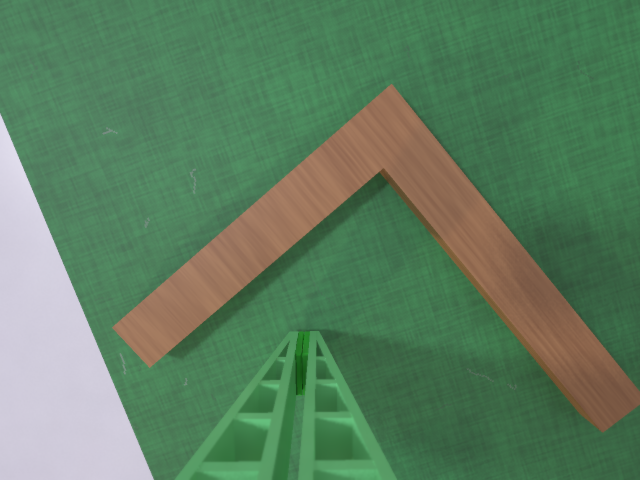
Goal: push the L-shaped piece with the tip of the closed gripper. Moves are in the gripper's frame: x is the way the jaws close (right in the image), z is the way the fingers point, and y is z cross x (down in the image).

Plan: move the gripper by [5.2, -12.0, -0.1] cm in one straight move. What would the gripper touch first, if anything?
The L-shaped piece
